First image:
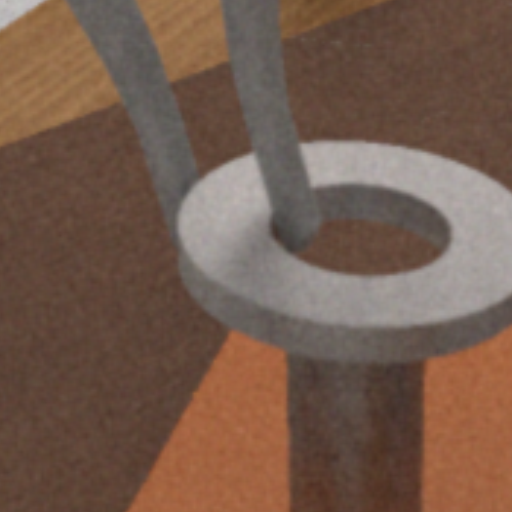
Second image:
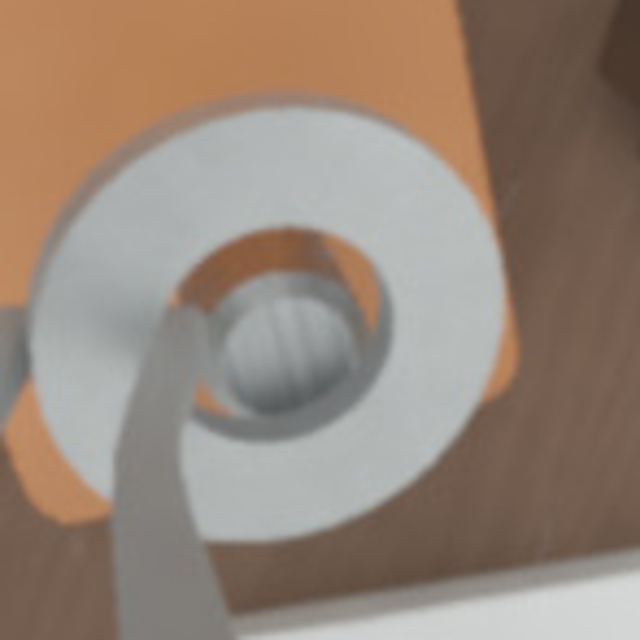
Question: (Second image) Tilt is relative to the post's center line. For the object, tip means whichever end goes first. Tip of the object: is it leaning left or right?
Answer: Left.

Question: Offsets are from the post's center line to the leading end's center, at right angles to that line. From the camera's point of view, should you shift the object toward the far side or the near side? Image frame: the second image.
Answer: The far side
